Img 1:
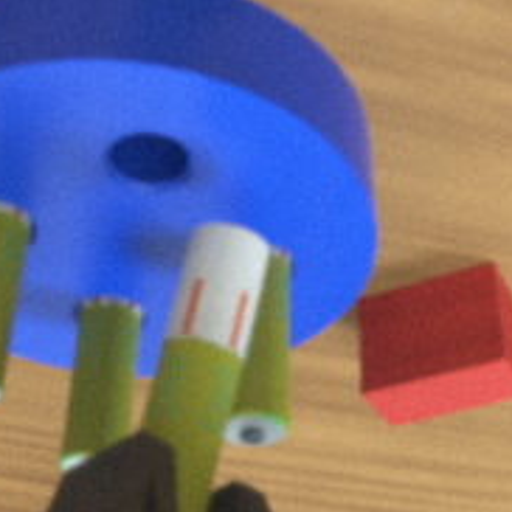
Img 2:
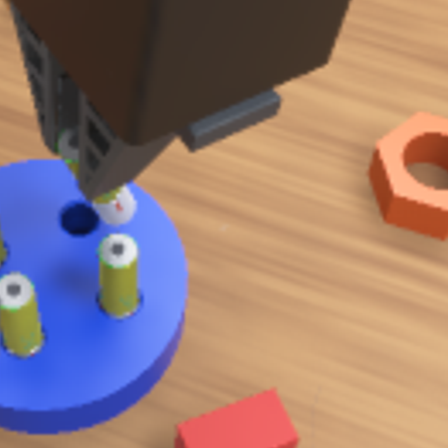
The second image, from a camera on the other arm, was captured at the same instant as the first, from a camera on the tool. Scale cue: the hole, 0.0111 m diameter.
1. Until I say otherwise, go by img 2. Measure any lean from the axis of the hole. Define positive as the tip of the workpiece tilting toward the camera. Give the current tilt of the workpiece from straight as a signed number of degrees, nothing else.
-8
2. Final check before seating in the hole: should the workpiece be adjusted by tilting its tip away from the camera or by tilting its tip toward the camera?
It should be adjusted by tilting its tip 8° toward the camera.
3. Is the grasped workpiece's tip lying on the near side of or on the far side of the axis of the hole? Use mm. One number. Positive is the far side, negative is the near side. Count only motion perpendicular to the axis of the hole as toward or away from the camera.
-4.3
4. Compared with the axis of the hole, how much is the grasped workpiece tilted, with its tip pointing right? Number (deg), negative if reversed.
13
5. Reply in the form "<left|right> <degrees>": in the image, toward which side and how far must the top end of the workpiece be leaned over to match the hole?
right 13
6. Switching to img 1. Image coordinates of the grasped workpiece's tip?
[230, 240]
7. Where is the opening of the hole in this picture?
[148, 163]
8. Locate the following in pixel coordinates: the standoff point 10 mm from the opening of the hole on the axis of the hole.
[143, 221]
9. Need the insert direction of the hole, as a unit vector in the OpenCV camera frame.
[0.09, -0.82, 0.57]
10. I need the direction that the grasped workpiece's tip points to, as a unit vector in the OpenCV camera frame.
[0.26, -0.89, 0.38]
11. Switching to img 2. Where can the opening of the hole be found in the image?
[79, 218]
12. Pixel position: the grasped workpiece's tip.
[117, 208]
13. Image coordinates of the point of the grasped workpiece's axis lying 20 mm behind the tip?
[100, 180]
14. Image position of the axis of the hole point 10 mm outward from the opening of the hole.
[78, 200]
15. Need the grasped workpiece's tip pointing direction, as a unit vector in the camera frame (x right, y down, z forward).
[0.24, 0.38, 0.89]
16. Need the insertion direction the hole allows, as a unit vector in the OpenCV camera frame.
[0.03, 0.53, 0.85]
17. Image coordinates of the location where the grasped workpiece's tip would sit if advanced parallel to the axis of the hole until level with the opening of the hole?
[118, 228]
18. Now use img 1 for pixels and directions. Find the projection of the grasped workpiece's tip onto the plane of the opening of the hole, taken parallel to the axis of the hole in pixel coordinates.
[232, 174]
